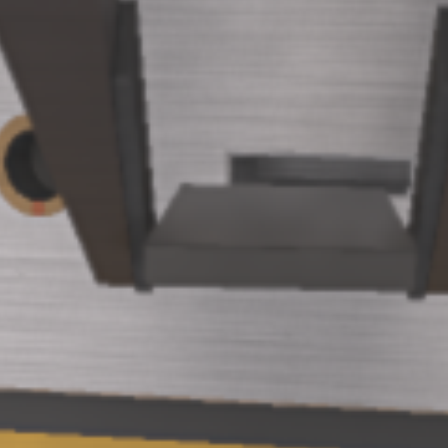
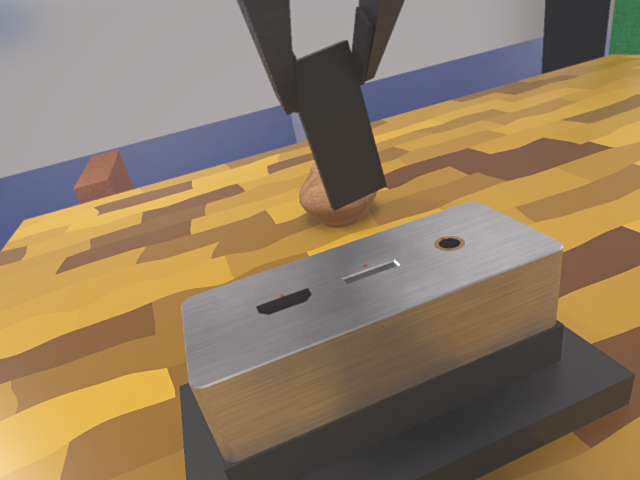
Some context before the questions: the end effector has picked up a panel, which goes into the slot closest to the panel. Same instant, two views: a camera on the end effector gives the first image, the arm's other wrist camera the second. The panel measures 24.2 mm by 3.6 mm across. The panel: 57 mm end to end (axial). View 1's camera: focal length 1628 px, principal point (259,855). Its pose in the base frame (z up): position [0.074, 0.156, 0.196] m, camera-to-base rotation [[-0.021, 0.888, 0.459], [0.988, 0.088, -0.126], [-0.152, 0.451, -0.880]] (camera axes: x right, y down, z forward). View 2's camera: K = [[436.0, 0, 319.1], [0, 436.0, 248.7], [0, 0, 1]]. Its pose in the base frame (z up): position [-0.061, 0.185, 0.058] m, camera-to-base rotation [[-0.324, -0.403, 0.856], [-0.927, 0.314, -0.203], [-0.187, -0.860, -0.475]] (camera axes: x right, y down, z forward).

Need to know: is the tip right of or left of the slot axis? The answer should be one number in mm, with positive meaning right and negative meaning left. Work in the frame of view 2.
0.1
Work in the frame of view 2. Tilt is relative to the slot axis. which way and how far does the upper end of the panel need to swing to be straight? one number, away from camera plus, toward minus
+2.7°
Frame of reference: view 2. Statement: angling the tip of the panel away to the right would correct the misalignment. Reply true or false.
false
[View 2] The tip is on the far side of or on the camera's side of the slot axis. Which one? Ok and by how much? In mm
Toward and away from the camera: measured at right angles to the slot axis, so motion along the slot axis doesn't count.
0.2 mm to the far side
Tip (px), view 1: (282,202)
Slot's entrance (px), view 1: (319,175)
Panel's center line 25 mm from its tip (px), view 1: (281,226)
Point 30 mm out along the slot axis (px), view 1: (290,196)
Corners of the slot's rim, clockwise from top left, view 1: (230,154), (411,161), (408,196), (230,190)
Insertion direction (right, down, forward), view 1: [0.15, -0.45, 0.88]
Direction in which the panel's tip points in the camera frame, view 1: [0.02, -0.46, 0.89]
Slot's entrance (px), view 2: (370,271)
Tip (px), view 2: (359,197)
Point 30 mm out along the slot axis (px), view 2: (361,210)
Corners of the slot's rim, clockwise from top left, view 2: (342,278), (393,260), (398,264), (346,283)
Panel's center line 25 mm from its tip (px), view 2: (341,140)
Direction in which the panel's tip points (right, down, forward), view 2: [0.31, 0.81, 0.50]
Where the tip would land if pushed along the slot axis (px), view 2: (370,271)
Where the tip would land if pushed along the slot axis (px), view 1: (318,176)
